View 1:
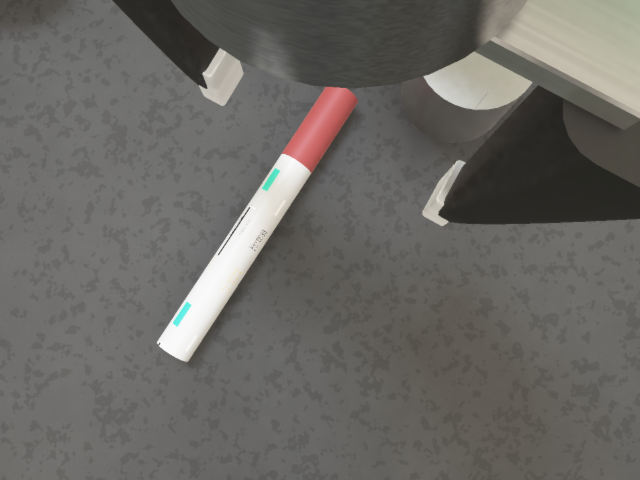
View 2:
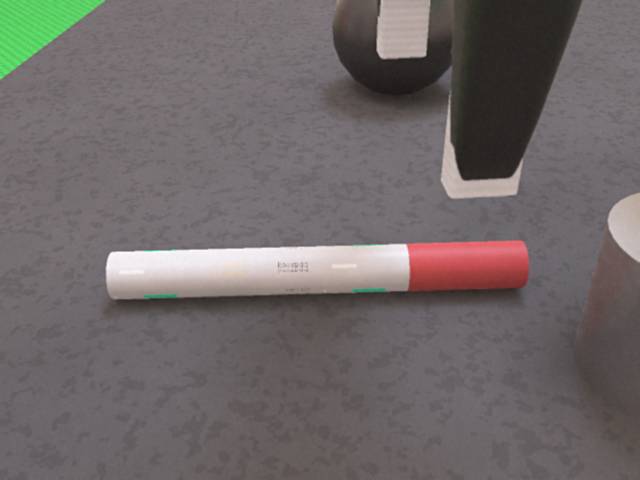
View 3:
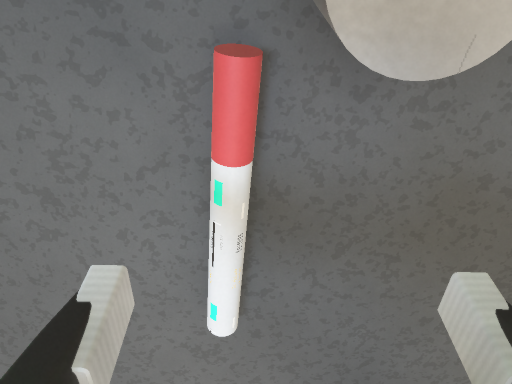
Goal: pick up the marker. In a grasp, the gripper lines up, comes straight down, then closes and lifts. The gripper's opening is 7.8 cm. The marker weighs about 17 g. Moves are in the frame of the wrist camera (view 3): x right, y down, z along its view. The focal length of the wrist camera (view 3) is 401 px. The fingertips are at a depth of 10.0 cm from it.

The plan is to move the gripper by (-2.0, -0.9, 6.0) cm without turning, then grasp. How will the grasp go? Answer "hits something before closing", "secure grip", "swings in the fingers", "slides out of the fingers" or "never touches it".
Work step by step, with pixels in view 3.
Open fingertips: (128, 228) and (323, 232)
Their height above the table: 2.0 cm
Way in: clear.
Between the pads: nothing. They close 0.4 cm short of it.
Answer: never touches it

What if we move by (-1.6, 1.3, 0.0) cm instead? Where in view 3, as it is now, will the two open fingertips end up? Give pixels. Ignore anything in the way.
(68, 338) and (380, 343)

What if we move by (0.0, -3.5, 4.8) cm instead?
(172, 161) and (383, 165)
